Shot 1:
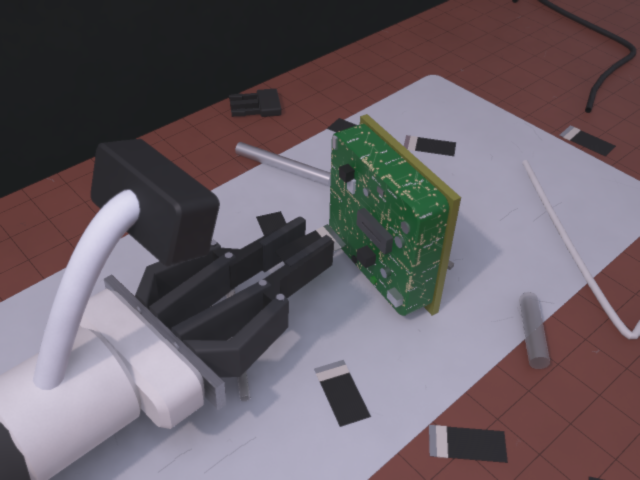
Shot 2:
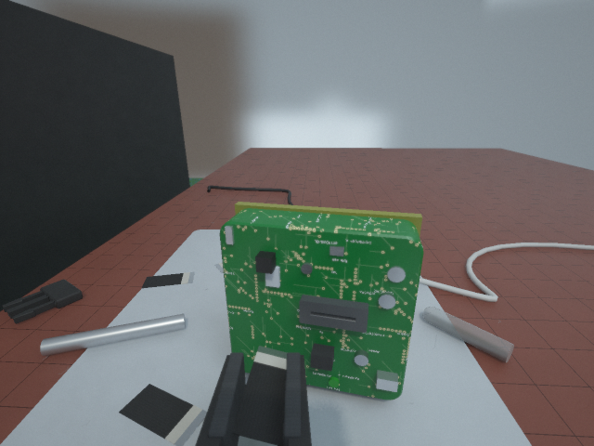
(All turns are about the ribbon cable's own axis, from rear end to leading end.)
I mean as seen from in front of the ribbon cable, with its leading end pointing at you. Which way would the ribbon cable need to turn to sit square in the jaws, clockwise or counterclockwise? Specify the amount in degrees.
clockwise, 12°
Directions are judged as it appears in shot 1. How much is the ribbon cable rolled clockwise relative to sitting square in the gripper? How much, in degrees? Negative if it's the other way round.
+12
